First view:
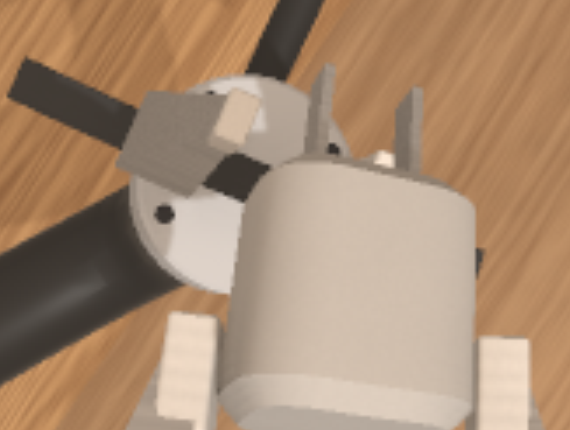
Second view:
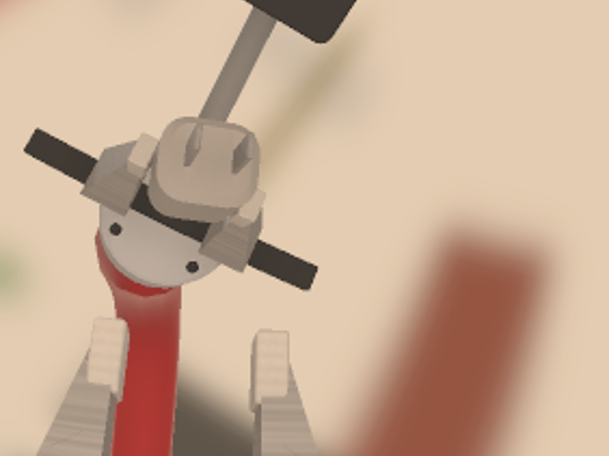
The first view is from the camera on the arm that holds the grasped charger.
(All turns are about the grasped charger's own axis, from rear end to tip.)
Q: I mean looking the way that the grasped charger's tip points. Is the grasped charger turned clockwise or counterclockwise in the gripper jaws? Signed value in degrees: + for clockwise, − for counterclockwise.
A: 18
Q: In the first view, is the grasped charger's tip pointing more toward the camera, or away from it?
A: Away
